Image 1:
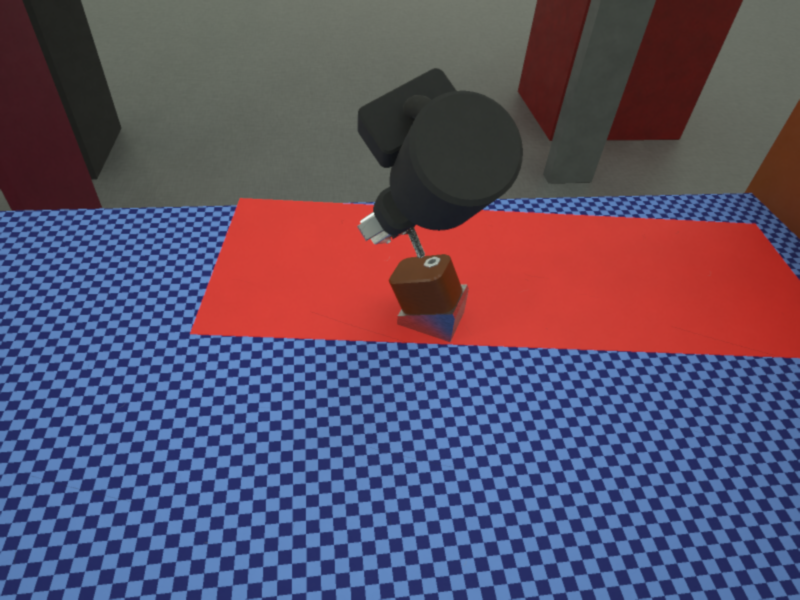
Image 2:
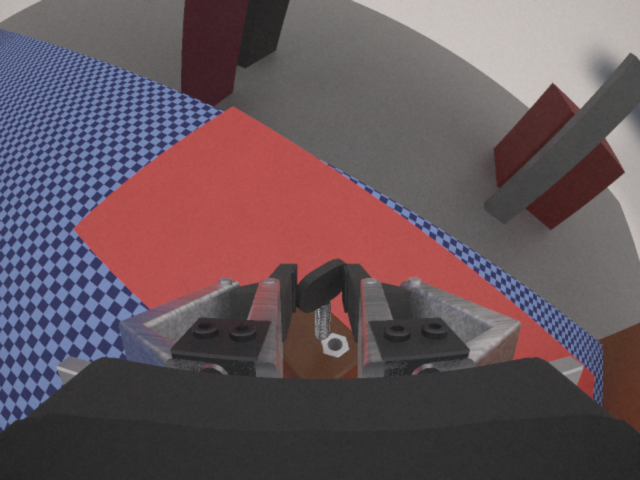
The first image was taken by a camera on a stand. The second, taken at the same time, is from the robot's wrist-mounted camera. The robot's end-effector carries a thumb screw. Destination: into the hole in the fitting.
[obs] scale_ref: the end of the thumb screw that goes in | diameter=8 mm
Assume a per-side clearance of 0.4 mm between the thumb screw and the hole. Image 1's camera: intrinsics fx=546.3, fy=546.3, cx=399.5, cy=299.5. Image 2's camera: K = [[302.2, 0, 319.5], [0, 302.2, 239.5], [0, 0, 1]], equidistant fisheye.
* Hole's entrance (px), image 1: x=431, y=261
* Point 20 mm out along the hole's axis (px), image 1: x=424, y=244
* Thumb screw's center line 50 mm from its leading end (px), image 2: x=323, y=269
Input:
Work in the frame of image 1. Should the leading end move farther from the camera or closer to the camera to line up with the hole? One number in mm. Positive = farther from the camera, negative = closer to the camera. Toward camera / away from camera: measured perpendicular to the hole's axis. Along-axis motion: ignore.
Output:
2.6
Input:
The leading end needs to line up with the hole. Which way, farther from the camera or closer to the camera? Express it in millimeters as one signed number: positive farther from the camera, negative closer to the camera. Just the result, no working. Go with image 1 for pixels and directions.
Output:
2.6
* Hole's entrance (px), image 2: x=335, y=344
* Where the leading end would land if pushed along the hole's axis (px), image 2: x=322, y=344
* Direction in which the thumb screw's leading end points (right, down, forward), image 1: [0.36, 0.77, 0.53]
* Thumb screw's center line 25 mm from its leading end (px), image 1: x=412, y=233
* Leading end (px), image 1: x=421, y=255
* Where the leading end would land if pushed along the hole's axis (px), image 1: x=425, y=265
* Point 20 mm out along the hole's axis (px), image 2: x=336, y=324
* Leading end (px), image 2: x=322, y=334
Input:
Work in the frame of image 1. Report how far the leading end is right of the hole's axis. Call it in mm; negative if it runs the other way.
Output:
-7.1
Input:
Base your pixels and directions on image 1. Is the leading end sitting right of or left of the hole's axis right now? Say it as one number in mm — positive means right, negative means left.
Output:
-7.1
